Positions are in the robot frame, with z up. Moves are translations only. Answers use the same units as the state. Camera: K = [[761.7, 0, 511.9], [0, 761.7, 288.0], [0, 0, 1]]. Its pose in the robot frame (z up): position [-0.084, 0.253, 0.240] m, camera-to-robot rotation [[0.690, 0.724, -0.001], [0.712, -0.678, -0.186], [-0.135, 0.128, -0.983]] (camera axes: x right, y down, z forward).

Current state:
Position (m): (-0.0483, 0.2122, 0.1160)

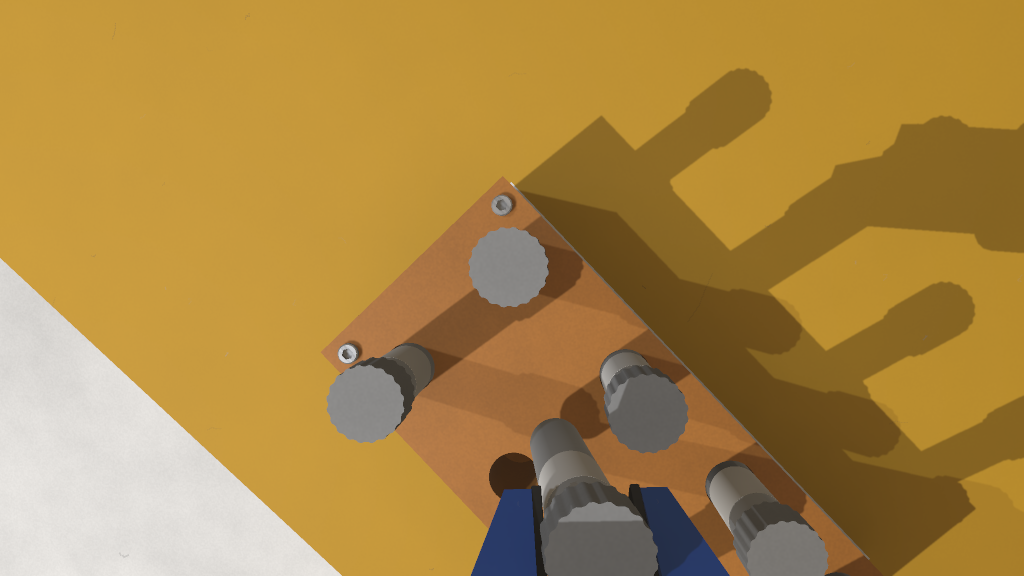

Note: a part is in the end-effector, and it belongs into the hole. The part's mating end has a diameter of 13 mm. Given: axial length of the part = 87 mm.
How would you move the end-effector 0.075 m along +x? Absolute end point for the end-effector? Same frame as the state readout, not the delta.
(0.0267, 0.2122, 0.1160)
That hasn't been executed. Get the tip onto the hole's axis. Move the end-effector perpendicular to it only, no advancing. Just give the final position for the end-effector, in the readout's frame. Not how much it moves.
(-0.0474, 0.1963, 0.1178)
